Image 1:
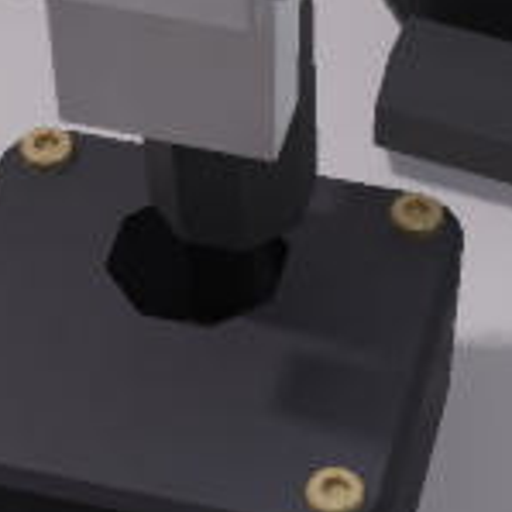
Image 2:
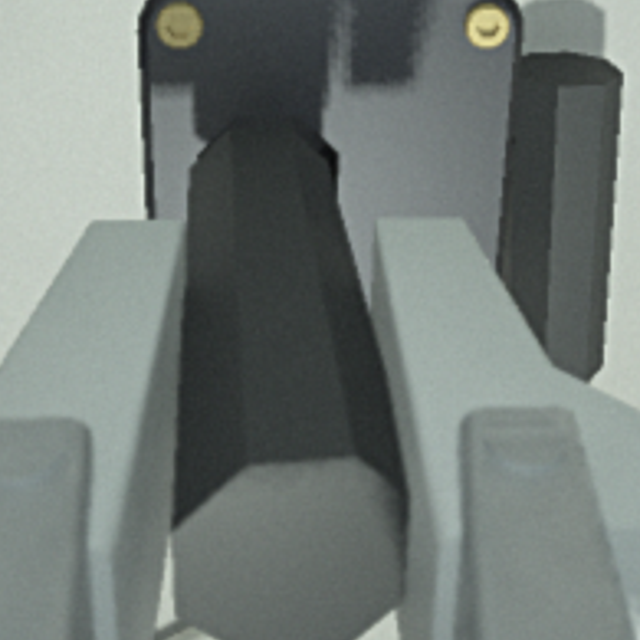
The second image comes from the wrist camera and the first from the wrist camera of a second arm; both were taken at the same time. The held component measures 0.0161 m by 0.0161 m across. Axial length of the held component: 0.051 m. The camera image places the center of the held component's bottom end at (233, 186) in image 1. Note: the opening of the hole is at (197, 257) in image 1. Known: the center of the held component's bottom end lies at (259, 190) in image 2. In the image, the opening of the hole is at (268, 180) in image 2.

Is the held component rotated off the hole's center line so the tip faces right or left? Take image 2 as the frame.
left
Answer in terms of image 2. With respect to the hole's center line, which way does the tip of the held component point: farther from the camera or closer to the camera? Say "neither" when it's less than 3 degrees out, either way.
neither
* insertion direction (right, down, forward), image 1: [0.02, 0.61, 0.79]
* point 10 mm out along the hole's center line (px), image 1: (195, 191)
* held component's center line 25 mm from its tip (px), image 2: (273, 317)
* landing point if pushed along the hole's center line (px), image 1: (234, 255)
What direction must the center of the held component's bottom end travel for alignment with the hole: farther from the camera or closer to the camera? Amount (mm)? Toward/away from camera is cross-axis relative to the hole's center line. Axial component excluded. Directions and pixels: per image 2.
4 mm farther
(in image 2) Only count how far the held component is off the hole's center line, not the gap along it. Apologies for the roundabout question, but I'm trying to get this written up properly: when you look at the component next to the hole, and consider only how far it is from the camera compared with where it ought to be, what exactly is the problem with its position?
It's too close to the camera
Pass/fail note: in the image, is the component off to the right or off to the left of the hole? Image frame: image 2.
Off to the left
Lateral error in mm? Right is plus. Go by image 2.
-1 mm
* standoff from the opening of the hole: 10 mm
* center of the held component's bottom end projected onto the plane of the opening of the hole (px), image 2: (259, 154)
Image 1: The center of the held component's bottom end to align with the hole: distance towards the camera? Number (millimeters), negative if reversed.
0
